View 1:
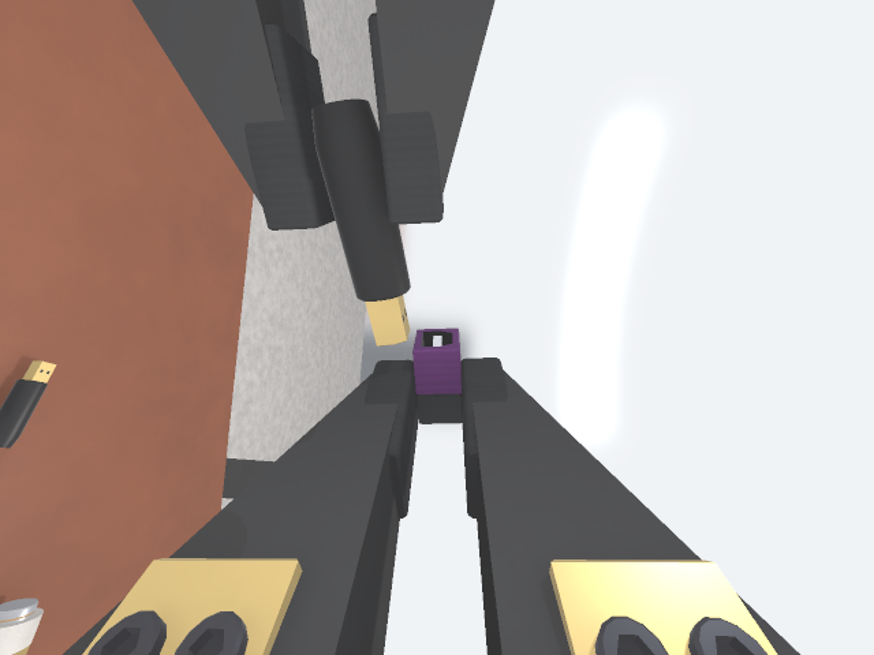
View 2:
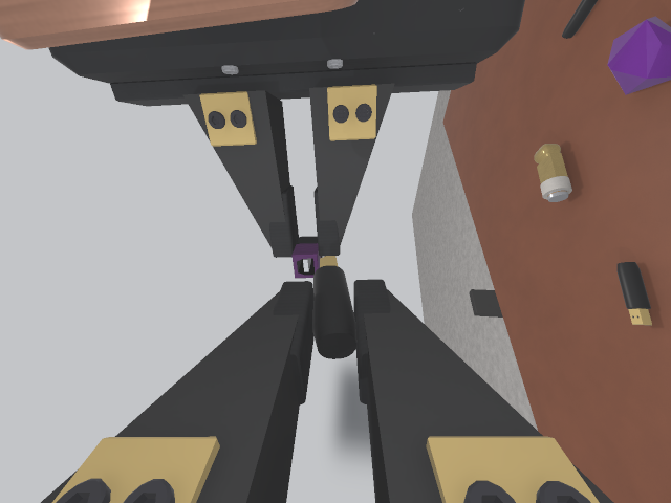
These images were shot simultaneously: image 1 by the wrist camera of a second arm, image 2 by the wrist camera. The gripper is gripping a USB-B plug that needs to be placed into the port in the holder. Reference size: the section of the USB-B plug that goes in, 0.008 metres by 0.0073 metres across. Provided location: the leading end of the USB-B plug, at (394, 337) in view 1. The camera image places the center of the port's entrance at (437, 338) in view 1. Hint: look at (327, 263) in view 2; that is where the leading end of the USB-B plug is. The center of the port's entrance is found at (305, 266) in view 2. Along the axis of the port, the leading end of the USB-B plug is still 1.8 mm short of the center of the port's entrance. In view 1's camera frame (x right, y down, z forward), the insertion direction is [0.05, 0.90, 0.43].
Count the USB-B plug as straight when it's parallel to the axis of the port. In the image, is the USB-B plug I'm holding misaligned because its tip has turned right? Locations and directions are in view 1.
Yes
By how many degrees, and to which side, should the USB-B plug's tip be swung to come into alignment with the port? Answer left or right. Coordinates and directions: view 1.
6 degrees, left
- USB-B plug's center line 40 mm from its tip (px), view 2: (334, 323)
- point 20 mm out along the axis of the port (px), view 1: (432, 262)
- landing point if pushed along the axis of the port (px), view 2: (328, 261)
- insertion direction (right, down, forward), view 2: [0.02, -0.43, 0.90]
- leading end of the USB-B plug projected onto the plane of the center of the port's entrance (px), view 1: (395, 344)
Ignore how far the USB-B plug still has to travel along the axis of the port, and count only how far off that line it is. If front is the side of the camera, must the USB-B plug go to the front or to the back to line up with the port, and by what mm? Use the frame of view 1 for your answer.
To the back, 1.1 mm.
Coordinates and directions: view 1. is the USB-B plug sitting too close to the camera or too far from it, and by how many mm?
too close to the camera, 1.1 mm
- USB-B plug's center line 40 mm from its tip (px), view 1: (353, 160)
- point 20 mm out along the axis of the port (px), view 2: (299, 291)
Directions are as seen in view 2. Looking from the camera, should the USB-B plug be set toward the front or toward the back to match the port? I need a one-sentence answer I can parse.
It should be set toward the back.
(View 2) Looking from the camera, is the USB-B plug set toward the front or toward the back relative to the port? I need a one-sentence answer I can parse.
It is set toward the front.
